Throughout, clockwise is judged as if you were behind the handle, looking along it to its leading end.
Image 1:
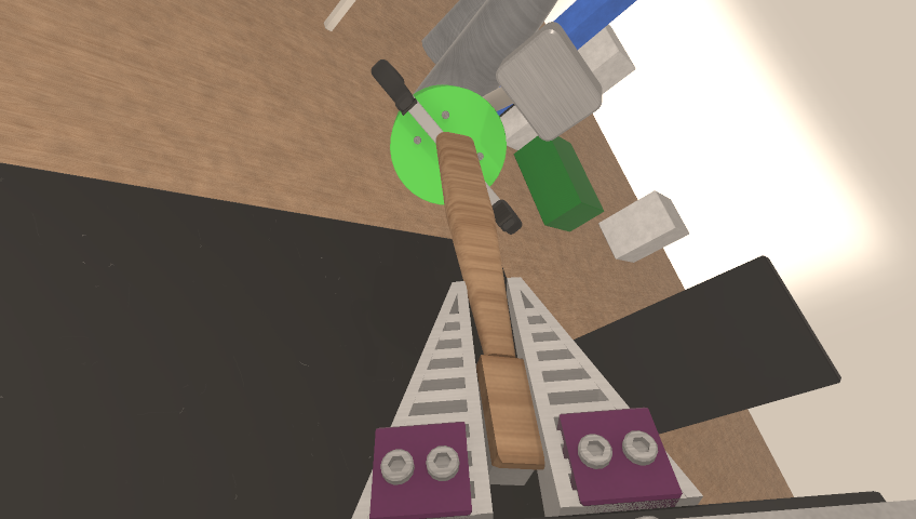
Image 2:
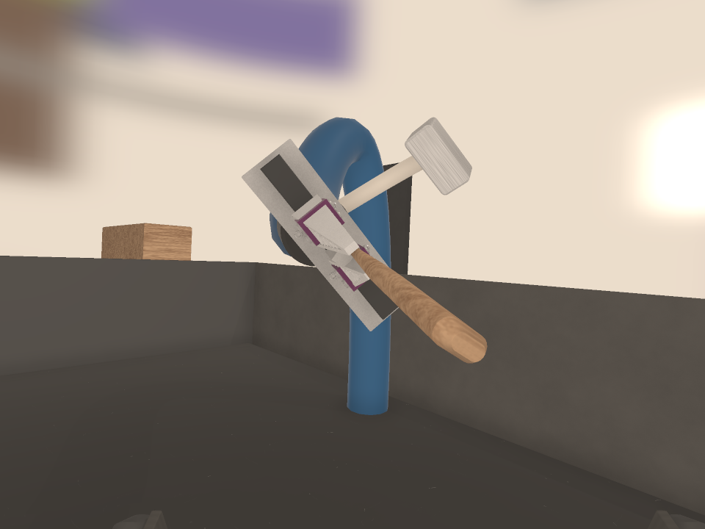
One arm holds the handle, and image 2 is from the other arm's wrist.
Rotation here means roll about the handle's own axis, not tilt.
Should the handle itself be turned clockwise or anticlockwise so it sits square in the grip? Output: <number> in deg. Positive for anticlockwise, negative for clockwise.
17
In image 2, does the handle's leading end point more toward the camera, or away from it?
Toward
